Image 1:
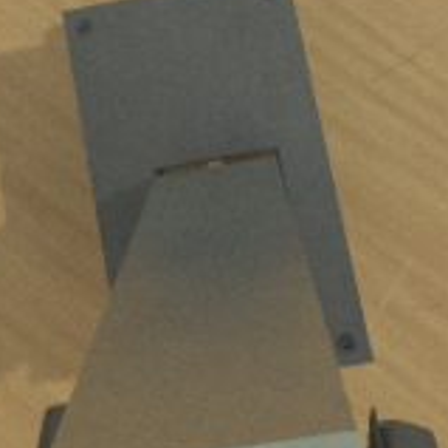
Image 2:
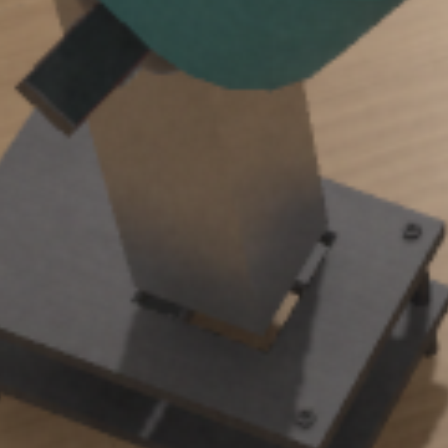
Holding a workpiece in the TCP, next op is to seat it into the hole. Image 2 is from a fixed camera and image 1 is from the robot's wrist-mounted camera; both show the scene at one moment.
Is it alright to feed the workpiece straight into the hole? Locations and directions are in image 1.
Yes. It's lined up and straight, so push it straight in.

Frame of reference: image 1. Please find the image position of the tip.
x=227, y=230

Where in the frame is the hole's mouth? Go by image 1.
x=227, y=225

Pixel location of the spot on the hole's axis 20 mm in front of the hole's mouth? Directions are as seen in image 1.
x=227, y=250

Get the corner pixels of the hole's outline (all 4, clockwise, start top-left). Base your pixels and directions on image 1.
x=156, y=172, x=274, y=151, x=302, y=280, x=179, y=301

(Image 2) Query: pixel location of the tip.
x=232, y=255

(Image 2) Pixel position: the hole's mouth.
x=235, y=267

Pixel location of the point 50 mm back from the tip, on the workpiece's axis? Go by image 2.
x=201, y=122

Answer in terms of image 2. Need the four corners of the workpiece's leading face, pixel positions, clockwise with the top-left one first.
x=201, y=178, x=328, y=224, x=263, y=336, x=134, y=287

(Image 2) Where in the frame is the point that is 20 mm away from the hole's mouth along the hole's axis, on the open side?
x=223, y=217

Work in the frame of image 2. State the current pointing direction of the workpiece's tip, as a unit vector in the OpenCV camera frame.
[-0.01, 0.53, 0.85]

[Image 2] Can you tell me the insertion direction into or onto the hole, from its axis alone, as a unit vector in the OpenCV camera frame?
[-0.01, 0.53, 0.85]

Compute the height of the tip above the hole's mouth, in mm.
4.8 mm

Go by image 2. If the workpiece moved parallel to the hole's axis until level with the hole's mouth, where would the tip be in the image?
x=234, y=267

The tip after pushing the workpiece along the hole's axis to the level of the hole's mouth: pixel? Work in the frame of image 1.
x=227, y=225
